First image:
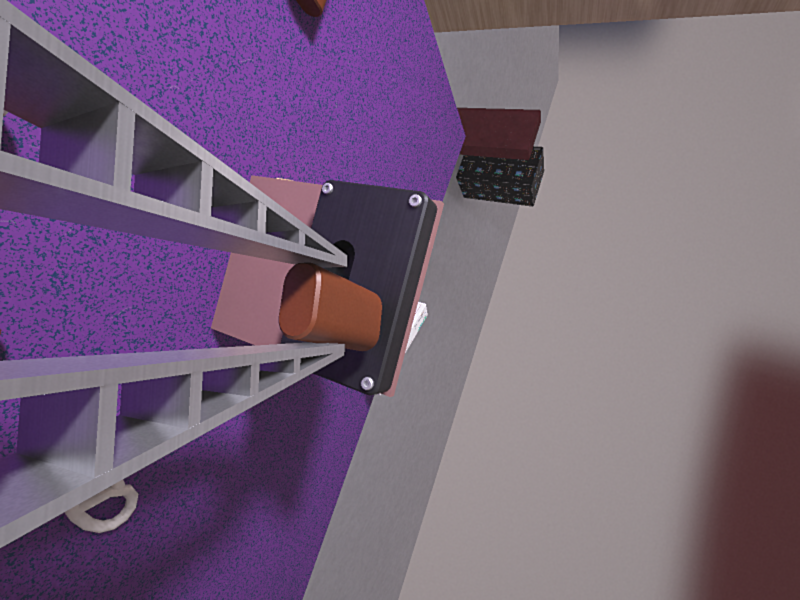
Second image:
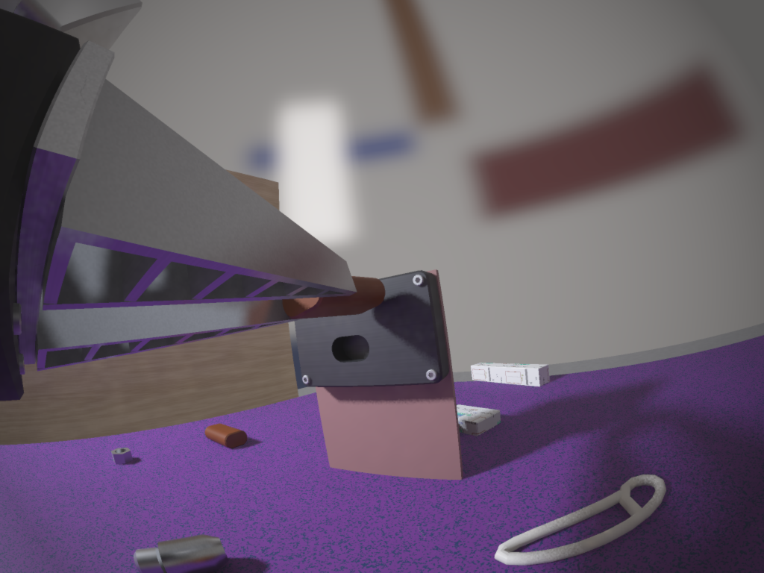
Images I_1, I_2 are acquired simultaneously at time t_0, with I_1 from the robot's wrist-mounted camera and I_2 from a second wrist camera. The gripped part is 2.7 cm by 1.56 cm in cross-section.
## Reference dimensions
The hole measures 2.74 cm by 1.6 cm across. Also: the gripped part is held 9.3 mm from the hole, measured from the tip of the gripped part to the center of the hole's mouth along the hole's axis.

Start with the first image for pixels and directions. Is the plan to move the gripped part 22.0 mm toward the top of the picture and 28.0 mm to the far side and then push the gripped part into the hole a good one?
Not yet. Swing the gripped part's rear end 6° toward the bottom of the picture, pivoting on its tip. Twist it 13° clockwise, as seen from its rear end. Then make that move, and slide it straight in.
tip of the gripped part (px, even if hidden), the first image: (366,321)
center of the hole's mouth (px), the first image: (338,266)
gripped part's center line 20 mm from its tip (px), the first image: (342,313)
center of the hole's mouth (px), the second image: (349,349)
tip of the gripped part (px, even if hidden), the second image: (366,296)
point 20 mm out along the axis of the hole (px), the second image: (330,353)
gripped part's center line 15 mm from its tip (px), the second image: (349,296)
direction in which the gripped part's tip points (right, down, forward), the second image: [0.54, 0.02, 0.84]
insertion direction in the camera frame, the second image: [0.45, 0.05, 0.89]
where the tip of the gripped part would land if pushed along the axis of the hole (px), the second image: (374,296)
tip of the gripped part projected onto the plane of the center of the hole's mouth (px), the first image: (375,322)

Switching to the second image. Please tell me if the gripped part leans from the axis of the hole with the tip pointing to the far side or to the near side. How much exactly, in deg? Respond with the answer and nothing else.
near side, 6°

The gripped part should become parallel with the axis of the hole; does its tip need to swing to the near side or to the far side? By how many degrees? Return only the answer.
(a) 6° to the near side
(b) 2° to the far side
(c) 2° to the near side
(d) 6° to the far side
d
